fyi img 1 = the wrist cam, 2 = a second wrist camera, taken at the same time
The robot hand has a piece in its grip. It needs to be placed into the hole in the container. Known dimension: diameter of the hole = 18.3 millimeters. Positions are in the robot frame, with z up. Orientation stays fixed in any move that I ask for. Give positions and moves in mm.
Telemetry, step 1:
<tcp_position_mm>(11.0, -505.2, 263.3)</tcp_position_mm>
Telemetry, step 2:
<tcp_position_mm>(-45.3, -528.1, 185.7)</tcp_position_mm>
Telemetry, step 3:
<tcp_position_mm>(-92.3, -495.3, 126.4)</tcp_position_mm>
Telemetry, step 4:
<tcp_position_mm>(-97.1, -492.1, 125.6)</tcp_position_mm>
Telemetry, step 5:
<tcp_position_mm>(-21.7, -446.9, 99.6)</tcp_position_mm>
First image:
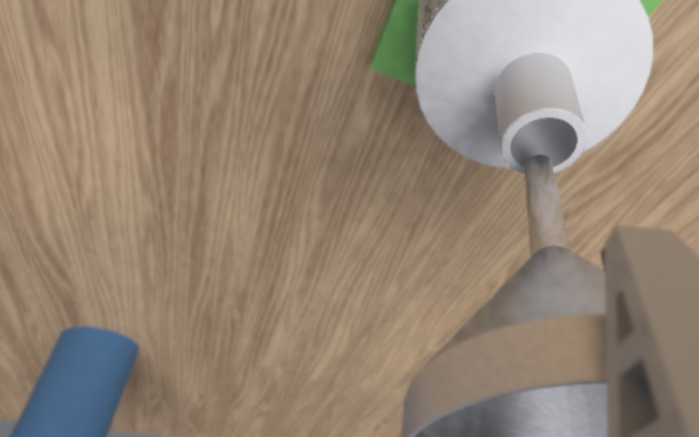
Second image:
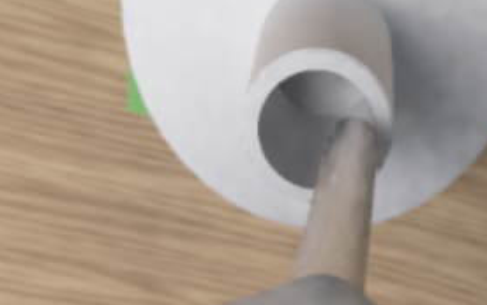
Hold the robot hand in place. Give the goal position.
(-21.7, -446.9, 99.6)

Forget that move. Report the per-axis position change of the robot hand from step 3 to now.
(70.6, 48.4, -26.8)
